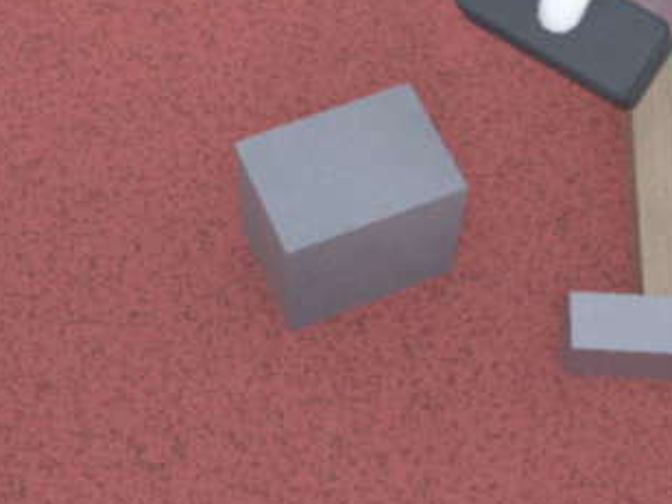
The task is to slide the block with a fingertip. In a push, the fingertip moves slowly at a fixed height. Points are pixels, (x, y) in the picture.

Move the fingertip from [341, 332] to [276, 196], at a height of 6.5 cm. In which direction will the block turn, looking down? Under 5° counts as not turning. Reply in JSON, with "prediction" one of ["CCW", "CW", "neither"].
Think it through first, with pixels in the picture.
In the picture, it goes mostly up.
The center of mass is at [347, 209]. Projected to the push's height, it's at [349, 180].
The push's line passes left of the center of mass.
Pushing up, left of the center of mass, turns it clockwise.
Answer: {"prediction": "CW"}
